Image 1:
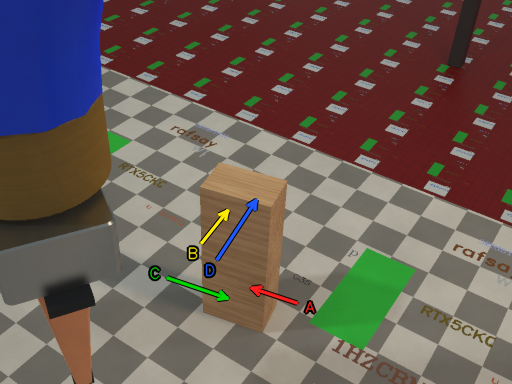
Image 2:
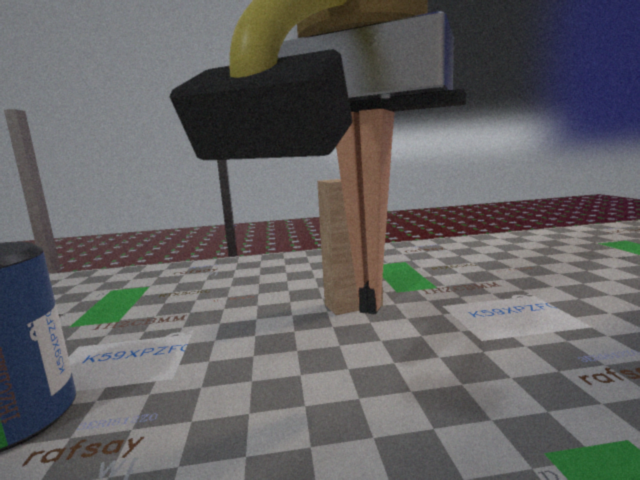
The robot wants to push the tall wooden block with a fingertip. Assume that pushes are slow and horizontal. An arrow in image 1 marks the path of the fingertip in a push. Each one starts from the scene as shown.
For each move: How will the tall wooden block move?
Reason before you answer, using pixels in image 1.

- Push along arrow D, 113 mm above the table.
Center of mass: (241, 251)
Path: (217, 259) to (255, 200)
The push is 113 mm up, and the edge of the base is 17 mm past the center of mass.
Tipping takes table friction over about 0.2, and most tables have more.
Answer: It starts to tip over.

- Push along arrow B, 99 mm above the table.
Center of mass: (241, 251)
Path: (201, 242) to (227, 211)
The push is 99 mm up, and the edge of the base is 18 mm past the center of mass.
Tipping takes table friction over about 0.2, and most tables have more.
Answer: It starts to tip over.
